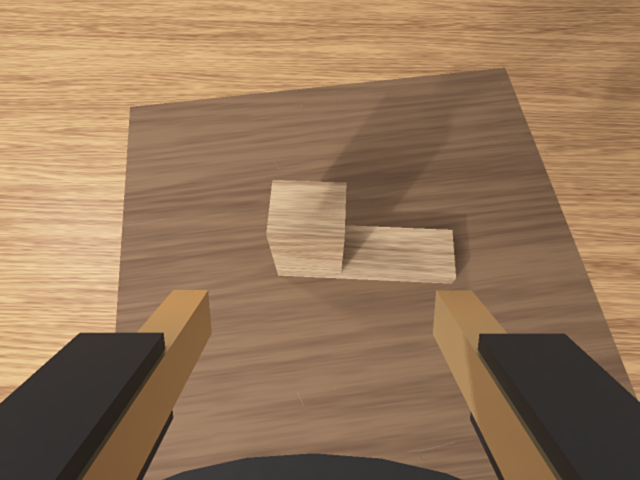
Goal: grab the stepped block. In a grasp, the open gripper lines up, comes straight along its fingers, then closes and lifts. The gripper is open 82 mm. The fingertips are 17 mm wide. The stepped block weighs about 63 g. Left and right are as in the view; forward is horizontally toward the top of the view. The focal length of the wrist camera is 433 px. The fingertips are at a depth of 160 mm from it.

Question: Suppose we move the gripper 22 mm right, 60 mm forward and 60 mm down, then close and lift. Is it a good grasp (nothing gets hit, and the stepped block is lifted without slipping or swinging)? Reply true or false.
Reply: false

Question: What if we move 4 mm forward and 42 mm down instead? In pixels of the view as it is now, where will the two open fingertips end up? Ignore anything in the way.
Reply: [233, 325] and [411, 325]

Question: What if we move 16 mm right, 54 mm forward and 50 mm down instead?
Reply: [275, 233] and [431, 233]

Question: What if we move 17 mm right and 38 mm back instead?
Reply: [250, 419] and [496, 420]

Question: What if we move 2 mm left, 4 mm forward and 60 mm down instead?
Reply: [236, 333] and [401, 333]

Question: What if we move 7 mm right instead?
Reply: [230, 309] and [452, 310]

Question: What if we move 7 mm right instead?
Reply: [231, 309] and [453, 310]

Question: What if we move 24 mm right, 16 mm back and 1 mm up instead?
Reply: [274, 352] and [508, 353]

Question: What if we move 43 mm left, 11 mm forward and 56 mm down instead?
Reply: [154, 316] and [318, 316]
